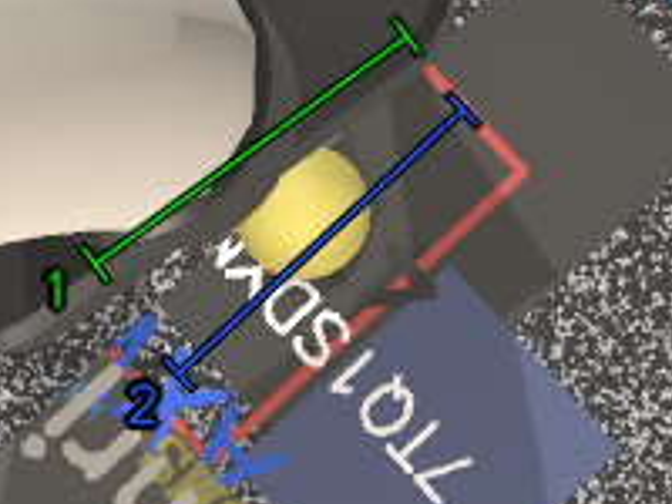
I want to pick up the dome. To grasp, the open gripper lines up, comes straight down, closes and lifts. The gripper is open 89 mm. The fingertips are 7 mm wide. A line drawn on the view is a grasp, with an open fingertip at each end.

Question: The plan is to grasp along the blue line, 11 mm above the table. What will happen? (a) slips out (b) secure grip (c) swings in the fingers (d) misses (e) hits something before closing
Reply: a
